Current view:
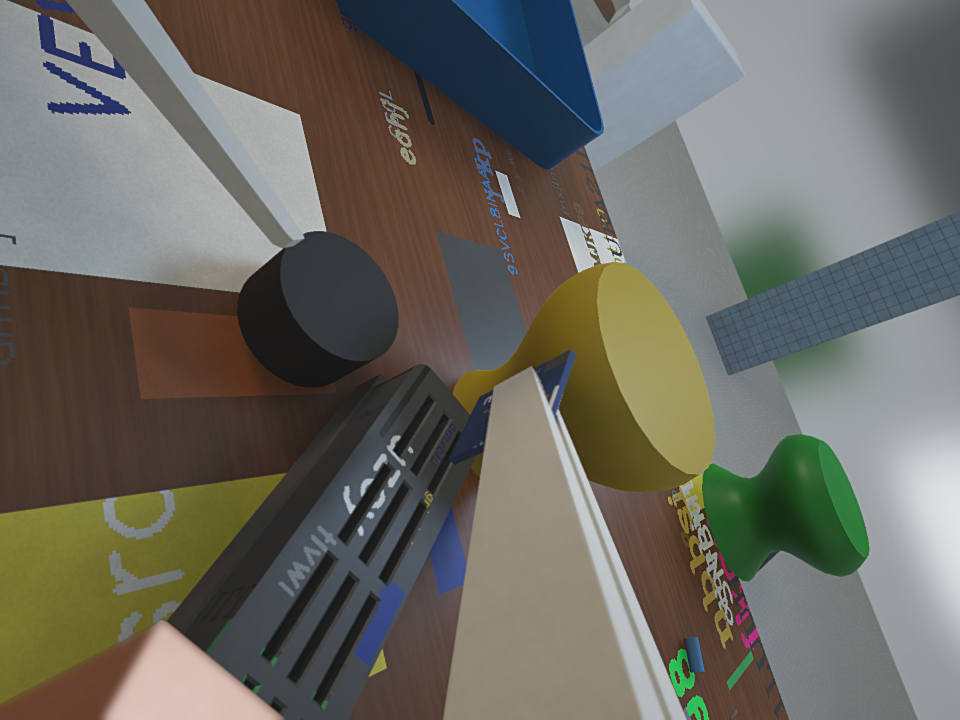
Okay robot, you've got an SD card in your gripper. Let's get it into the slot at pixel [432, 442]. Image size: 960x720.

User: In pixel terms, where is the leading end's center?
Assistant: [466, 429]

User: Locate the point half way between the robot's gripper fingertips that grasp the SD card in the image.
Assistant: [524, 391]

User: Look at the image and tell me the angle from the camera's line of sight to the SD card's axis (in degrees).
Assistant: 49 degrees

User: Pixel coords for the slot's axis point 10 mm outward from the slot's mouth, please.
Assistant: [457, 432]

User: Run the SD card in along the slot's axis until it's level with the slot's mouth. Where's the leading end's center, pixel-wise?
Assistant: [414, 450]

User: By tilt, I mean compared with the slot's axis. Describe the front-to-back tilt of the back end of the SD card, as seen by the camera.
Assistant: Leaning toward the camera

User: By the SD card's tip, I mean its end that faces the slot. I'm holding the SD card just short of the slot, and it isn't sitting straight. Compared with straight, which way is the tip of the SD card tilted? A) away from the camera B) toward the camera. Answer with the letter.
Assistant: A

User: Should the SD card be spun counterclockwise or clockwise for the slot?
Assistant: Clockwise

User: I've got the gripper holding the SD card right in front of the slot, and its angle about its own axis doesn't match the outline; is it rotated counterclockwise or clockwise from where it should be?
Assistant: It's rotated 2° counterclockwise from where it should be.

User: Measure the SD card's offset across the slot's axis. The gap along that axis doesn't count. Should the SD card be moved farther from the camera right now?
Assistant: Yes

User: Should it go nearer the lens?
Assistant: No

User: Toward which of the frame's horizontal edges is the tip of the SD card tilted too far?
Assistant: Toward the bottom edge

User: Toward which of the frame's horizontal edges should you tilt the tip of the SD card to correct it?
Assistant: Toward the top edge
